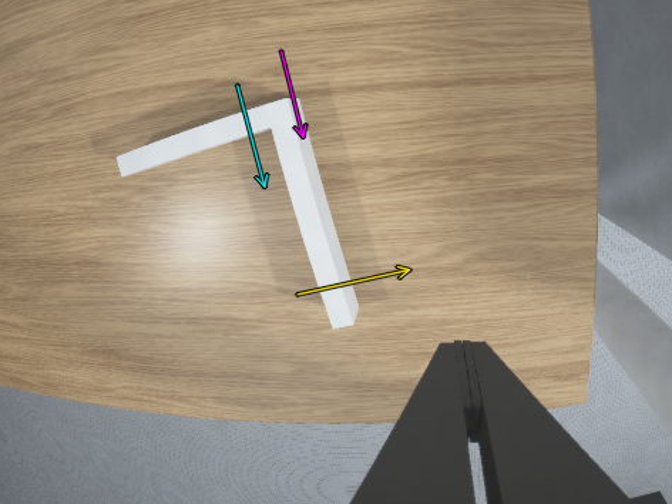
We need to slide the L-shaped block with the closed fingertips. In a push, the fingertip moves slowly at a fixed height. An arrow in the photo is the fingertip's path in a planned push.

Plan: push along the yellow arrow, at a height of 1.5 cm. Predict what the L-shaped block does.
It slides, and turns counterclockwise by about 30° (seen from above).
